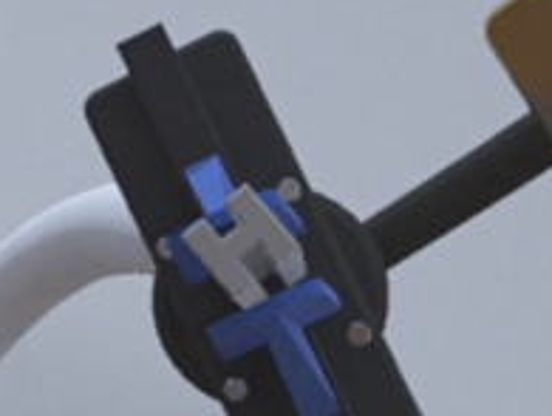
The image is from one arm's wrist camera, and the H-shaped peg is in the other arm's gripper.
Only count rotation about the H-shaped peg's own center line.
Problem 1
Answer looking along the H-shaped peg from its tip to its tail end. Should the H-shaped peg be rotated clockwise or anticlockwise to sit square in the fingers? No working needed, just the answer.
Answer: Clockwise
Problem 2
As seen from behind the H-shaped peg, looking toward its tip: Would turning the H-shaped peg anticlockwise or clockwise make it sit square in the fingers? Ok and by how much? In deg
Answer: Anticlockwise, 14°
